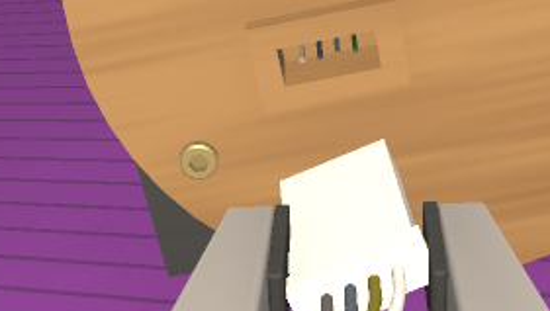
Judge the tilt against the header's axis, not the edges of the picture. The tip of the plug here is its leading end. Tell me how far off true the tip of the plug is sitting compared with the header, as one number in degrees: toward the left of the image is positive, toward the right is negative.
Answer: 3°
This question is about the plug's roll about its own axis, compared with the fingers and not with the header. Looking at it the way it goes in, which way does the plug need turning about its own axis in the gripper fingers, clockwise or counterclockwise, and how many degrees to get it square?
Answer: 21° clockwise
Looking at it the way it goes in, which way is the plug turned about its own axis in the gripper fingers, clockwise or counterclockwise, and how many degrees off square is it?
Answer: 21° counterclockwise
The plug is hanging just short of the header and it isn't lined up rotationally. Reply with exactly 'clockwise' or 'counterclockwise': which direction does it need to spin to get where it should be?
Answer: clockwise
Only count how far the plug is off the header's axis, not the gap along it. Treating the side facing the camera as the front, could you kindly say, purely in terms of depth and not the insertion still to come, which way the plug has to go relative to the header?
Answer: Toward the front
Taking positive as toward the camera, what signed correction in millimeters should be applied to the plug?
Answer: +4.1 mm
